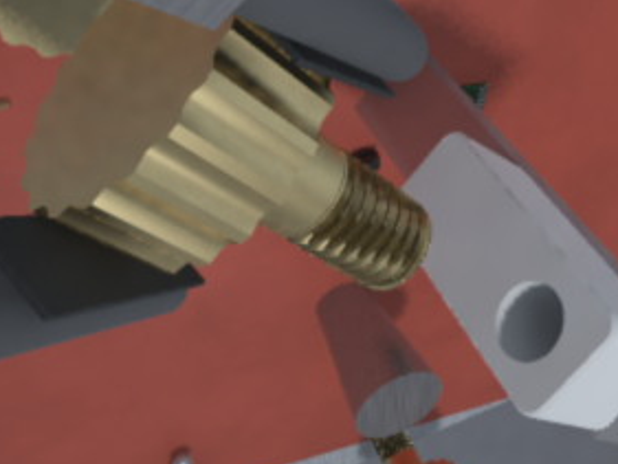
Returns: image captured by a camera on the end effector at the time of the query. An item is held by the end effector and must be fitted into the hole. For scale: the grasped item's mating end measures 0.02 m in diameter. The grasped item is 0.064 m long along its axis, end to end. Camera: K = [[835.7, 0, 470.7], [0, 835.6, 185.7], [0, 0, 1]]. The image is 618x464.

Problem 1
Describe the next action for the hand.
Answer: Tilt the item's rear end 8.8° down in the image, pivoting on its tip. Move the item 5.3 mm down in the image. Then push it straight in.
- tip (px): (395, 246)
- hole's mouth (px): (528, 321)
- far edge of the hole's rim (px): (498, 309)
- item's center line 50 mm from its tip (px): (199, 119)
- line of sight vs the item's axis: 48.1°
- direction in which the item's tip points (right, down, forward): [0.56, 0.46, 0.69]
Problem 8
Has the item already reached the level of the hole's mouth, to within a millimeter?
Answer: no
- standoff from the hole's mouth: 52.5 mm
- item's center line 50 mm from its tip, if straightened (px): (182, 164)
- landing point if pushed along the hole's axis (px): (537, 301)
